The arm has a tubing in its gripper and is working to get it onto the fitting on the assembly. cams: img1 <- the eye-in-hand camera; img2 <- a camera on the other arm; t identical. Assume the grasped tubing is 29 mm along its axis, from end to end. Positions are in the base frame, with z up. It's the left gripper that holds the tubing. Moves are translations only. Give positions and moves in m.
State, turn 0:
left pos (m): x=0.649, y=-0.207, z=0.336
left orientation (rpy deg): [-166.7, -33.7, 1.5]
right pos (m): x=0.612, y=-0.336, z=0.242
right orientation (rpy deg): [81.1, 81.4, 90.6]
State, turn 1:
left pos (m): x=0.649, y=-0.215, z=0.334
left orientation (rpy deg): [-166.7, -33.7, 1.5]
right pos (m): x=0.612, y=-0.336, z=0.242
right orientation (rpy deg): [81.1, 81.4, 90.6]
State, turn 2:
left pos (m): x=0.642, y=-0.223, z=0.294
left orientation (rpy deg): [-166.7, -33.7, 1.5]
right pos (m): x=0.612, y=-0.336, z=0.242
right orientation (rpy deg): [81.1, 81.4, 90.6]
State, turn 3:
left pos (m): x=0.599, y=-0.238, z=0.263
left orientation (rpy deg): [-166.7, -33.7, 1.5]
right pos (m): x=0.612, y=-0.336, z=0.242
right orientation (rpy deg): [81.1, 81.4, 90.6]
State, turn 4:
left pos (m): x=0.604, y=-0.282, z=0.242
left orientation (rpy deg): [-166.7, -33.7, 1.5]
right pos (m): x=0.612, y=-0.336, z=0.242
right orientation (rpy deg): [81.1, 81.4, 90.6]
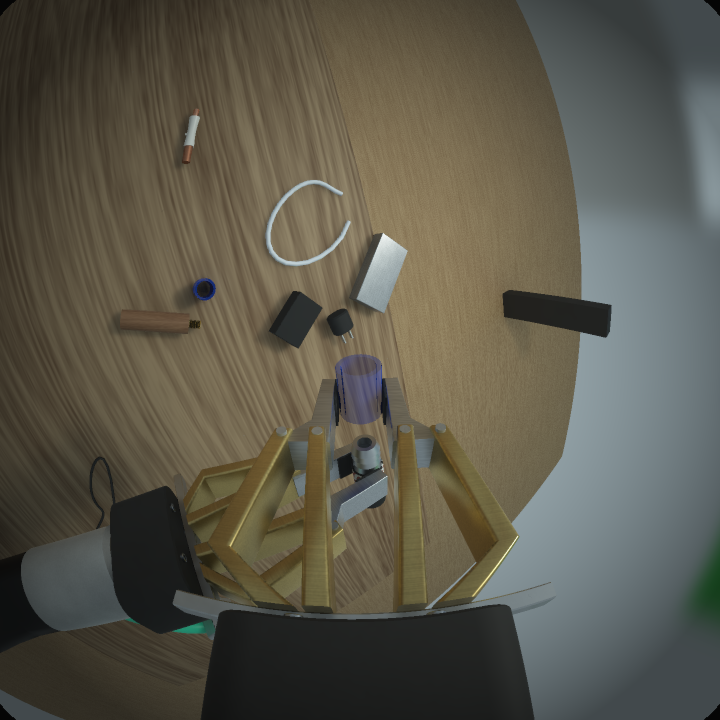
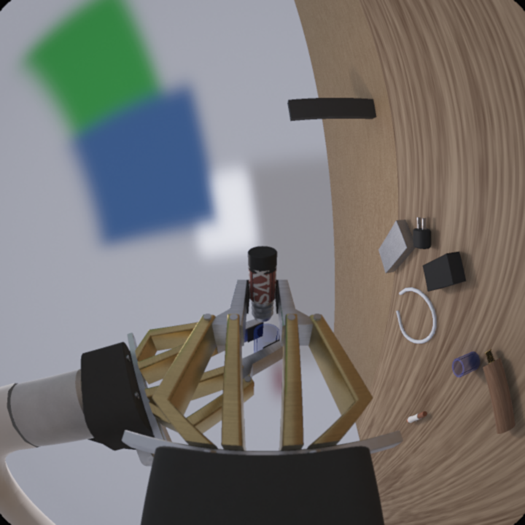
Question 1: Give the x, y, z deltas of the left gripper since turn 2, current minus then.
x=-0.038, y=-0.059, z=-0.052

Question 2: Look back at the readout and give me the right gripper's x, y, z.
x=0.612, y=-0.336, z=0.242

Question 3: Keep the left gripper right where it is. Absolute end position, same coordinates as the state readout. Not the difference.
x=0.604, y=-0.282, z=0.242
